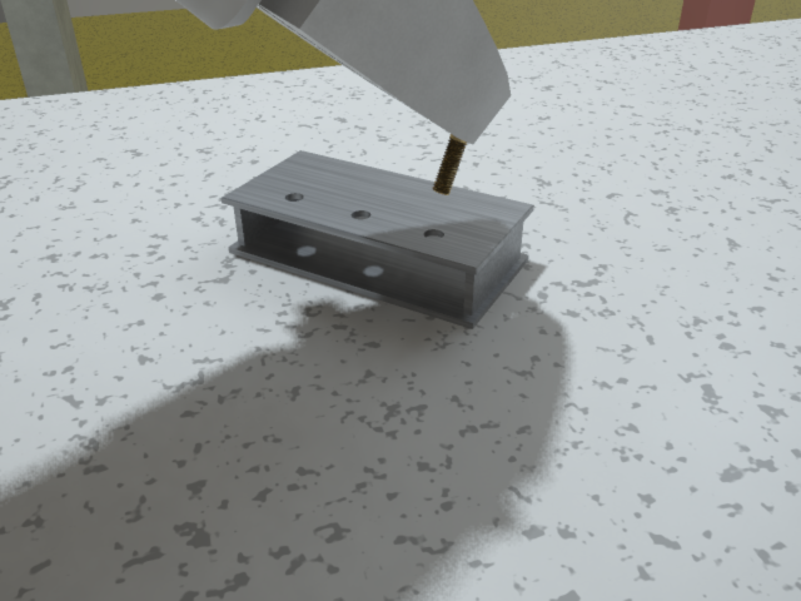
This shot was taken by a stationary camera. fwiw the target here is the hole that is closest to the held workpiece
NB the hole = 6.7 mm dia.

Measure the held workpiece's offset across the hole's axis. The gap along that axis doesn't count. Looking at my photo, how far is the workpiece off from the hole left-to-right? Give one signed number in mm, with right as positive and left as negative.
+1.8 mm
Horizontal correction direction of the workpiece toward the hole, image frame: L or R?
L
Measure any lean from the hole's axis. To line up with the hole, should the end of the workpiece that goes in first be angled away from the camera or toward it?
away
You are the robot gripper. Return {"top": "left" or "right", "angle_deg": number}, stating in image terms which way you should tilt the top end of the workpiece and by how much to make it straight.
{"top": "left", "angle_deg": 17}
